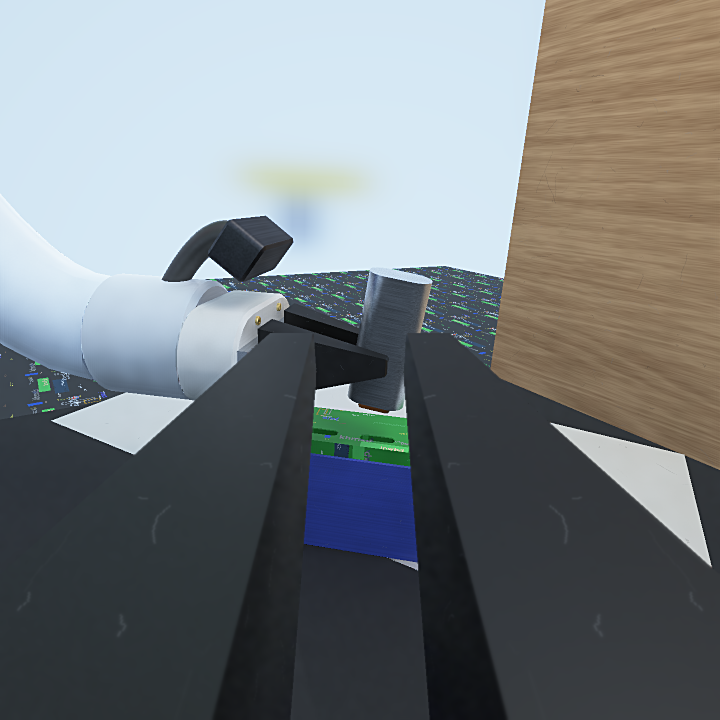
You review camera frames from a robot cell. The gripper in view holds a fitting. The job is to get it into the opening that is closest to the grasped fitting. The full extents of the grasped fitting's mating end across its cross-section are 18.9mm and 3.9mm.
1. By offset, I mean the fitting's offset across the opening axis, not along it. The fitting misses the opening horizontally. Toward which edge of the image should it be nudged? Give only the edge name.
right
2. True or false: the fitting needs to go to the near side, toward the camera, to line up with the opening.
False
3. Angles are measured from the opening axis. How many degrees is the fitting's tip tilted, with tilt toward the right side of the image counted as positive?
-7.0°
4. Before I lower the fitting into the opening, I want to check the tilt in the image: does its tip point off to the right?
No
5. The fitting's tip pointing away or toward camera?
away
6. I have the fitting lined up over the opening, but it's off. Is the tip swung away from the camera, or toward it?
Away from the camera.
